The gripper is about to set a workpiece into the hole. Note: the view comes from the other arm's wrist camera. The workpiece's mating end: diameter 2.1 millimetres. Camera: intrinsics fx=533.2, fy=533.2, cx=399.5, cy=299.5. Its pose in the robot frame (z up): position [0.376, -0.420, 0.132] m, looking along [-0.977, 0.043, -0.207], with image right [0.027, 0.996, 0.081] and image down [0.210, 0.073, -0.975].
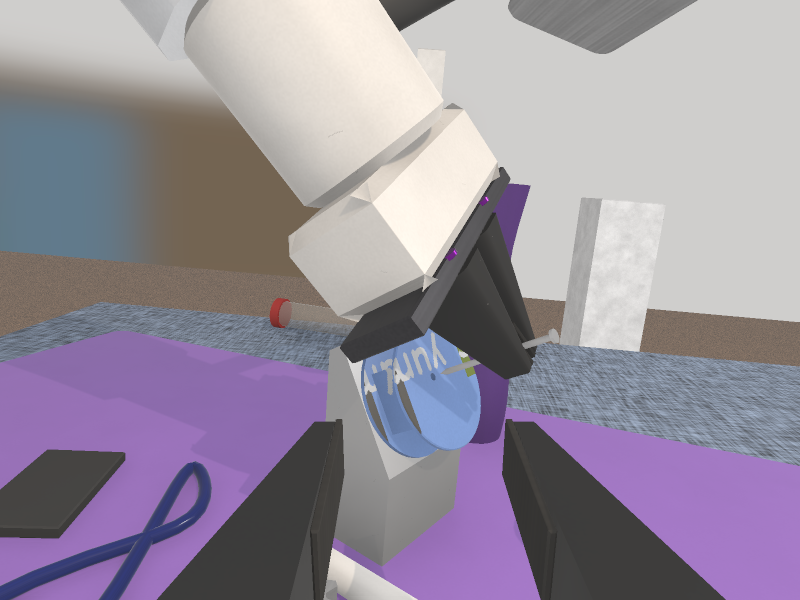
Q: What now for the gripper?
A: It's lined up and straight, so push it straight in.
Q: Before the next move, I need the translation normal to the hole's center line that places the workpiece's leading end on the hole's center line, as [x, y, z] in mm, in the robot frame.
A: [0.1, 0.0, -0.2]
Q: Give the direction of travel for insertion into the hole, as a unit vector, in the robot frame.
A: [-0.54, -0.67, -0.51]
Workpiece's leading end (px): x=440, y=373
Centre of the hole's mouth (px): x=433, y=376
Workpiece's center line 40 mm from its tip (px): x=539, y=340
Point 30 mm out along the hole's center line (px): x=503, y=353
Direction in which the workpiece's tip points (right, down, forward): [-0.72, 0.34, 0.60]
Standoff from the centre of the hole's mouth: 3.5 mm
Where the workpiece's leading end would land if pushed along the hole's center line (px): x=433, y=376
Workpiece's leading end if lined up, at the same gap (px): x=440, y=374
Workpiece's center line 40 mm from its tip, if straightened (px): x=539, y=340
